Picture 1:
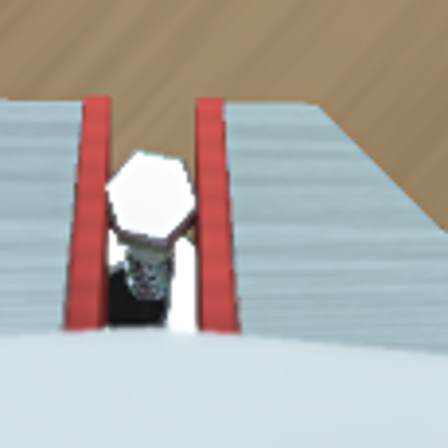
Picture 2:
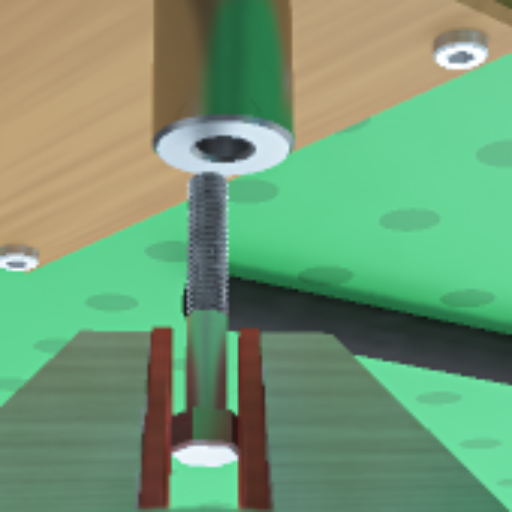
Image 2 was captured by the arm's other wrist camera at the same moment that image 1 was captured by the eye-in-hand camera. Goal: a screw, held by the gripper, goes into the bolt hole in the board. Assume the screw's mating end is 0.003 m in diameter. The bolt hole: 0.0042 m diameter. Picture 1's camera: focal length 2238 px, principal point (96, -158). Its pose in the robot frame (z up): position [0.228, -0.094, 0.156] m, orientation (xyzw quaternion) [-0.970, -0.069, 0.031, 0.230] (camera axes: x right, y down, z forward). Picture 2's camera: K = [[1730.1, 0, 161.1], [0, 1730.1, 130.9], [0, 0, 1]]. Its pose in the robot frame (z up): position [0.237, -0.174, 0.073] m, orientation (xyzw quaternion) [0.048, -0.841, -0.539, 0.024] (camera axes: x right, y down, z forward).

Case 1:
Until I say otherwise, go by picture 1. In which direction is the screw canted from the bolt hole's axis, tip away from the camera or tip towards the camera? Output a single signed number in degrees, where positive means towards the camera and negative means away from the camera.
-4
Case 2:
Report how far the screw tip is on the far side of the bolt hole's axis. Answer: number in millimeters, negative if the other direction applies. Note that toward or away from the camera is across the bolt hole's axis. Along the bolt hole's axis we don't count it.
0.6
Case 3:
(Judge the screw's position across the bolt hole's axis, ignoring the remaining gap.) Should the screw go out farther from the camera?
No
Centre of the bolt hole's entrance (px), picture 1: (132, 297)
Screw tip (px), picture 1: (150, 277)
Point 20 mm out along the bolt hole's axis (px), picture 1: (127, 197)
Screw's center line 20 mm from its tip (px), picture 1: (150, 201)
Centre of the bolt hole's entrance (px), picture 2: (223, 149)
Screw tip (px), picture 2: (208, 180)
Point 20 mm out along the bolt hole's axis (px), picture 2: (224, 411)
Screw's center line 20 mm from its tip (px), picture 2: (205, 438)
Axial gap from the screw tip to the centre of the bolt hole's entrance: 2.2 mm
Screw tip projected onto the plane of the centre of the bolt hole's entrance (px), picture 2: (208, 153)
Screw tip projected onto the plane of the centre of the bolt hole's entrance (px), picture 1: (150, 287)
